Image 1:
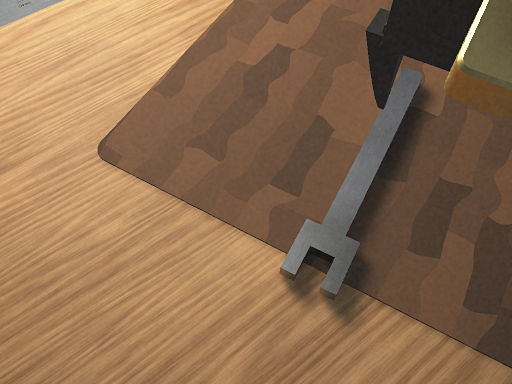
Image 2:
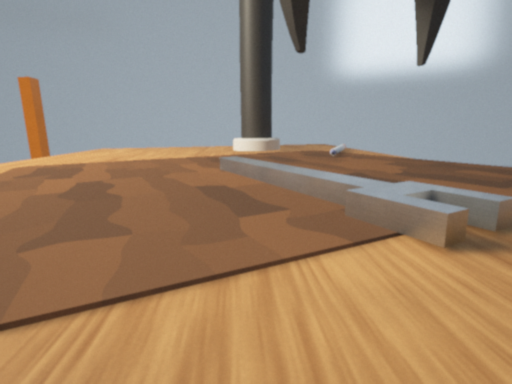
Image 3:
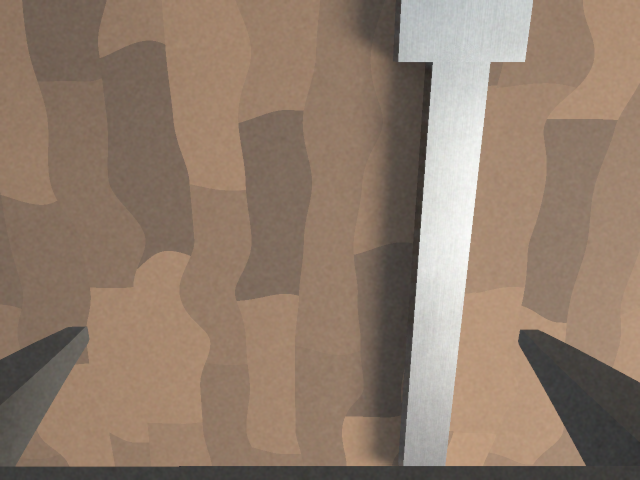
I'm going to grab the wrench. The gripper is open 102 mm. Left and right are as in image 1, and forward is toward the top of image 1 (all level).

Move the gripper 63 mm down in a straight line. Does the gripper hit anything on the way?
No
